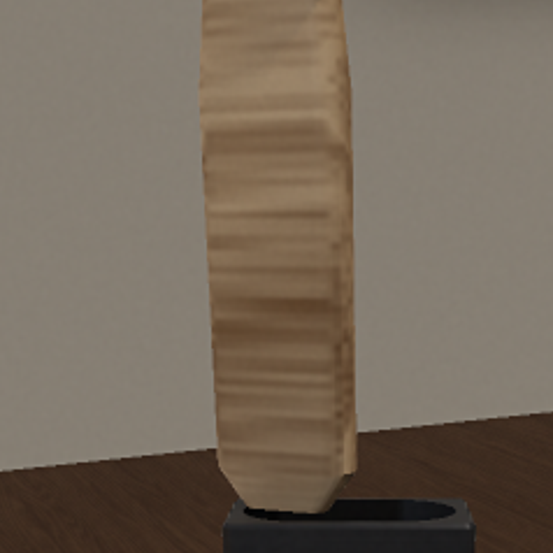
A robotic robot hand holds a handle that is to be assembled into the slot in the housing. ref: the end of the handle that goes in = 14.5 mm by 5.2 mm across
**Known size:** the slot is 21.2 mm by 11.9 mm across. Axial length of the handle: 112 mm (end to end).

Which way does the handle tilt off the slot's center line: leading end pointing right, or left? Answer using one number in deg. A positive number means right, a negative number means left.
1
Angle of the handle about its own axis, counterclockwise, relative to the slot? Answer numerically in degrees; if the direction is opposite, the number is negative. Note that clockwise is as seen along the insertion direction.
-22
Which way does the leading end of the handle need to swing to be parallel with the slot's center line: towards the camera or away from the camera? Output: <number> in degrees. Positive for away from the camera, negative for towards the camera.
-2
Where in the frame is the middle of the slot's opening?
(349, 510)
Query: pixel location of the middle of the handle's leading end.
(287, 507)
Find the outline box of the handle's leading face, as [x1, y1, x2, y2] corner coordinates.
[247, 502, 328, 512]
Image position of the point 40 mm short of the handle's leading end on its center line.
(273, 58)
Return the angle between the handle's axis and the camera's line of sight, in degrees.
77 deg
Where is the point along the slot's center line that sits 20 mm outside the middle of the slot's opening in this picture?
(349, 298)
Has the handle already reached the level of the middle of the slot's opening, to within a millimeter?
Yes
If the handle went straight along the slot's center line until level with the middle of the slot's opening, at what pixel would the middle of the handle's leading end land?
(287, 509)
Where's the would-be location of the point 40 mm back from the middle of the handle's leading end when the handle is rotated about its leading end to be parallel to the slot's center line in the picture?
(279, 60)
